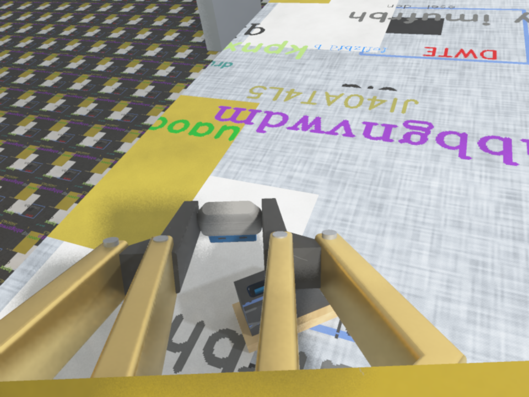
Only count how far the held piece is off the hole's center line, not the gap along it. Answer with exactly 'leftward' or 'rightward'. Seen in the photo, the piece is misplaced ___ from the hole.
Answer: leftward
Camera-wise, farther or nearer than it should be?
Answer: Farther
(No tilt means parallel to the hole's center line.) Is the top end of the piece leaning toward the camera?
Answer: Yes
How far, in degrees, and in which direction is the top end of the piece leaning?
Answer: 3° to the right
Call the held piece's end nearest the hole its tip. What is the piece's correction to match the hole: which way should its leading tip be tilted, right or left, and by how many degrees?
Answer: Right, 3 degrees
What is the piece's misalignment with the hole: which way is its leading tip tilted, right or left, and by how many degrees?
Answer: Left, 3 degrees
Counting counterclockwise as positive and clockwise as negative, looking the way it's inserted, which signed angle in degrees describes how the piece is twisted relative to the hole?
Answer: -19°
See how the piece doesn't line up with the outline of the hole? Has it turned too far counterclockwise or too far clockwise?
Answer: clockwise
